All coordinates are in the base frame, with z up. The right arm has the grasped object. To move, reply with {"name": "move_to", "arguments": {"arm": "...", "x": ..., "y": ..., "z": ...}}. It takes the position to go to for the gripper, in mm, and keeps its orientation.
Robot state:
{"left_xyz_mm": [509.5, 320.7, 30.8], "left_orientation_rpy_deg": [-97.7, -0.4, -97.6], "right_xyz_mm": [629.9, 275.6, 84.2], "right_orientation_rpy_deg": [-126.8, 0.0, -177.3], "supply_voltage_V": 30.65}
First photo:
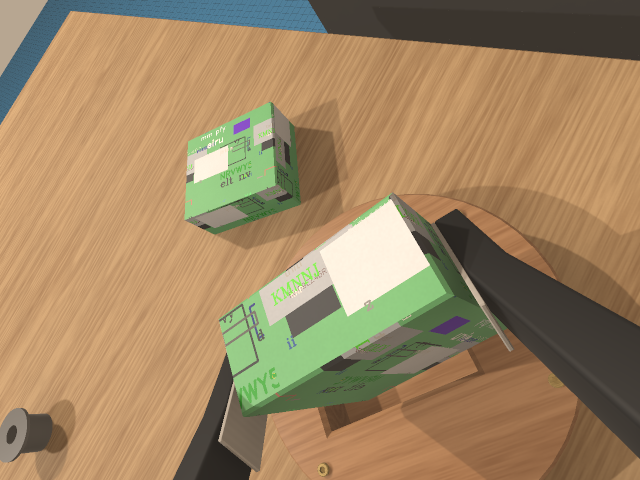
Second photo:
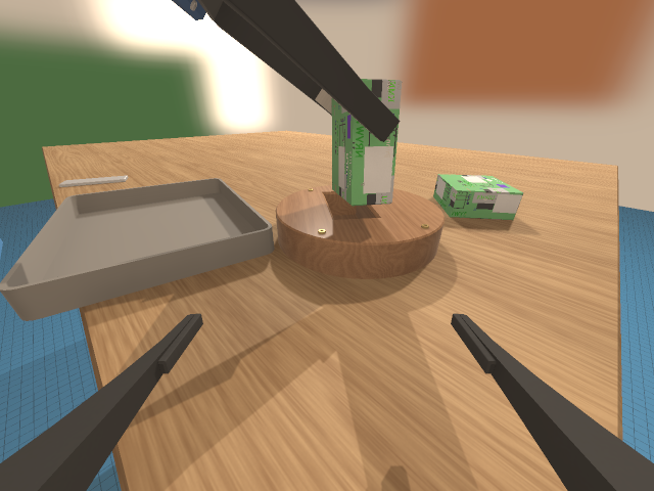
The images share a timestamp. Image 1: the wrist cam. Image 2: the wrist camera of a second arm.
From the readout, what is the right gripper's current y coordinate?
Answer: 275.6
